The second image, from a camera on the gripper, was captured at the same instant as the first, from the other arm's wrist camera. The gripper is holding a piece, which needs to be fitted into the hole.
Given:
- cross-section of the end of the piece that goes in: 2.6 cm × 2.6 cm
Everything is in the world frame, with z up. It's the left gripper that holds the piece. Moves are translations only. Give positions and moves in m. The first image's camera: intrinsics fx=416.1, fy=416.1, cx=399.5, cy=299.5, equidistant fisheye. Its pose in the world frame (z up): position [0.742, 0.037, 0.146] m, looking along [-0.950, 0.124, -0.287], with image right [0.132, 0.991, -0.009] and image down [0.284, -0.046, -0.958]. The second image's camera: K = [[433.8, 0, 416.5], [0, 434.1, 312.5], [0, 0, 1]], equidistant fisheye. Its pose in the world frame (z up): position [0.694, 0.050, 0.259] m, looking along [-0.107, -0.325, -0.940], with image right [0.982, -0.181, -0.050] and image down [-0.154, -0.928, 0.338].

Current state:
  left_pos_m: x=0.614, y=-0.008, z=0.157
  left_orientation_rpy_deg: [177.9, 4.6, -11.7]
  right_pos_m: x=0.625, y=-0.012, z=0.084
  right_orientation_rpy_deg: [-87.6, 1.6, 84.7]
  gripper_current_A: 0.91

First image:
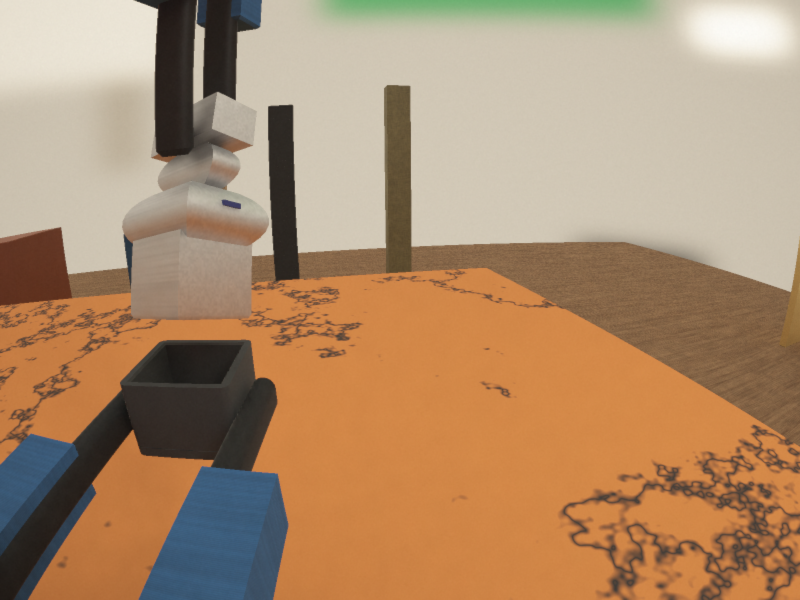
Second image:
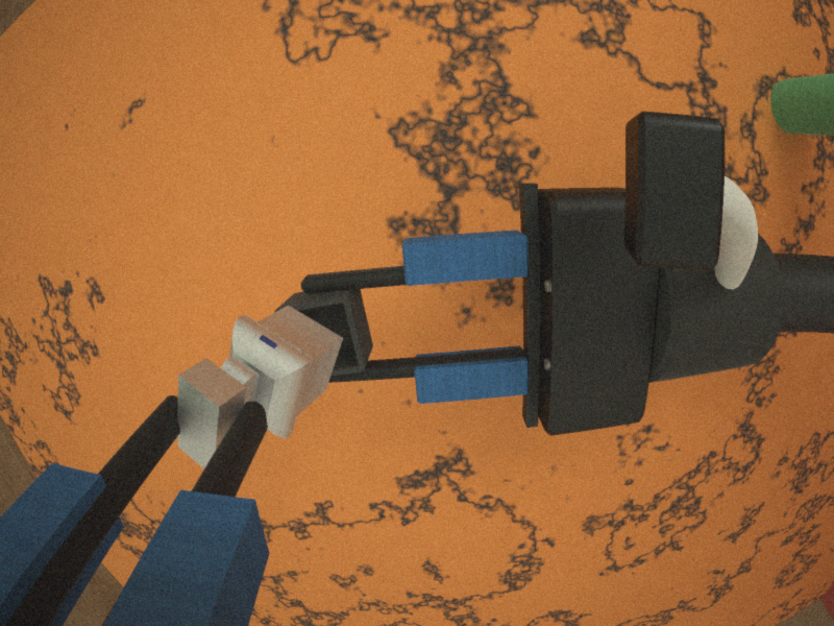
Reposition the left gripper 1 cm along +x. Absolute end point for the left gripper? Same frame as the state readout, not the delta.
x=0.624, y=-0.008, z=0.157

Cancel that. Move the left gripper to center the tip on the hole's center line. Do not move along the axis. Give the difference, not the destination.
x=0.000, y=-0.003, z=0.000
